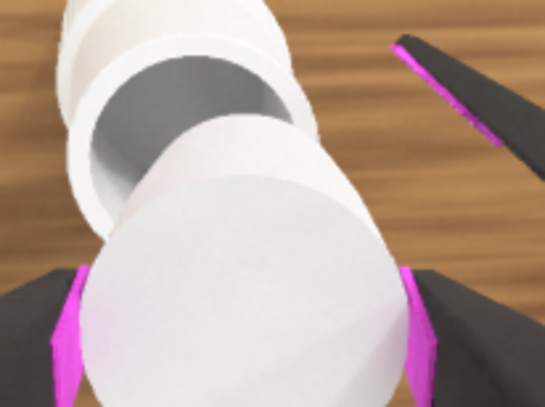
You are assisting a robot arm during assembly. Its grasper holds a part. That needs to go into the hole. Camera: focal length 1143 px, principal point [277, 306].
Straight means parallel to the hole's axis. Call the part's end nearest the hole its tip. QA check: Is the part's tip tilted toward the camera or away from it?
The tip is tilted 5° away from the camera.
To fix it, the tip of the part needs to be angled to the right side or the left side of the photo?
It needs to be angled to the left side.
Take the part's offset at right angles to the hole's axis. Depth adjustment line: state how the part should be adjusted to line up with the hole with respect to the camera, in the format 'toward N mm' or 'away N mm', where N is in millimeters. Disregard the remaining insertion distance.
toward 1.5 mm
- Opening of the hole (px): [195, 160]
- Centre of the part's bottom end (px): [245, 216]
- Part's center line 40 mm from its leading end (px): [245, 324]
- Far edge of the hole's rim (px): [223, 252]
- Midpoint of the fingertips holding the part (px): [245, 302]
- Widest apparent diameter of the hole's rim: 210 px
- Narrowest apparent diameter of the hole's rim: 200 px
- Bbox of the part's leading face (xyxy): [142, 115, 347, 310]
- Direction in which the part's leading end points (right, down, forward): [-0.03, -0.37, 0.93]
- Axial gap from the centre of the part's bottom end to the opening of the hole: 25.5 mm
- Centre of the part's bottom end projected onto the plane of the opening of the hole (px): [226, 160]
